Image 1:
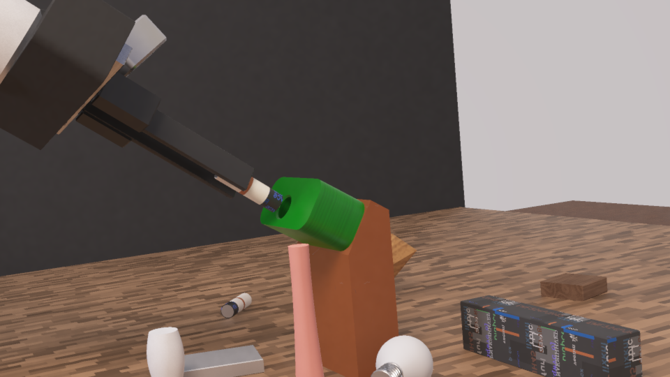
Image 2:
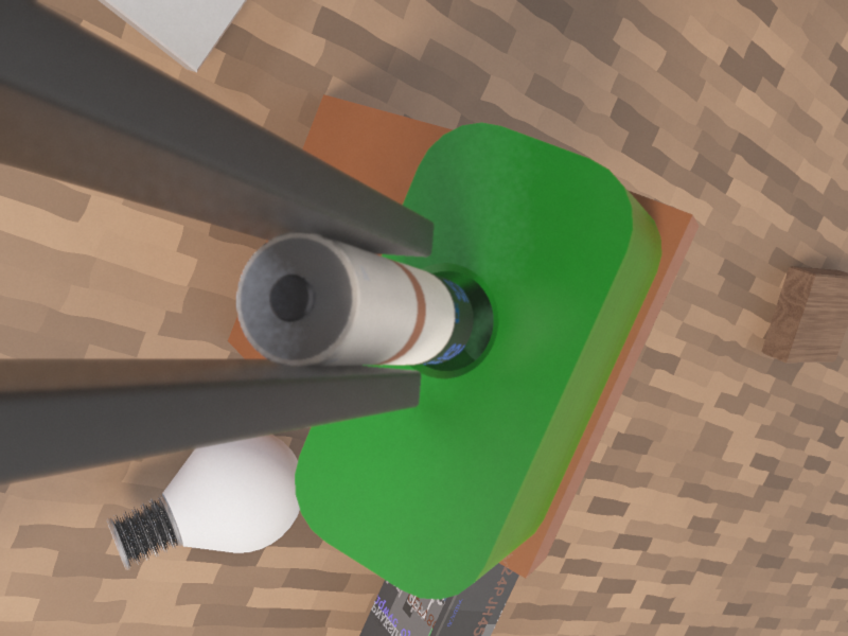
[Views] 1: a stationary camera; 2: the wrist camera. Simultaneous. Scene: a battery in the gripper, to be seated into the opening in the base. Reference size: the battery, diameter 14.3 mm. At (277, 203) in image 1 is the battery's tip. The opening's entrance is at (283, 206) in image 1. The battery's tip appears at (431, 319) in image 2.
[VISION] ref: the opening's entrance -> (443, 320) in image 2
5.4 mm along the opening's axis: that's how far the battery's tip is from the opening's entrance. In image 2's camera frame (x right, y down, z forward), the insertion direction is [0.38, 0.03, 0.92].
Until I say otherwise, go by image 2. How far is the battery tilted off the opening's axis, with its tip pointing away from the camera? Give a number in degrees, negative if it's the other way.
5
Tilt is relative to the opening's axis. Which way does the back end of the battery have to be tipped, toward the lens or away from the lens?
Away from the lens
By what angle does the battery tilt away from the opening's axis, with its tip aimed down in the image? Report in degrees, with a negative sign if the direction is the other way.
1
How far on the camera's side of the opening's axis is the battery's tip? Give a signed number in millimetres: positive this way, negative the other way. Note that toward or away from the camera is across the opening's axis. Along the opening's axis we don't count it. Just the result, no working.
0.0
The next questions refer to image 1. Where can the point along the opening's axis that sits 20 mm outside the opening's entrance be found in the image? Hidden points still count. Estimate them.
(260, 195)
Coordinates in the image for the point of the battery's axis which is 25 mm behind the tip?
(249, 187)
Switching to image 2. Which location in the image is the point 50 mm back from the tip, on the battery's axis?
(295, 298)
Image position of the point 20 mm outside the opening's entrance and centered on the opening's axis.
(393, 316)
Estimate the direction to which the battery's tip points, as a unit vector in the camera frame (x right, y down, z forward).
[0.29, 0.05, 0.95]
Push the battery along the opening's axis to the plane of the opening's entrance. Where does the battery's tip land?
(443, 320)
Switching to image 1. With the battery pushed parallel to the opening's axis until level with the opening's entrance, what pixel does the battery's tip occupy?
(283, 206)
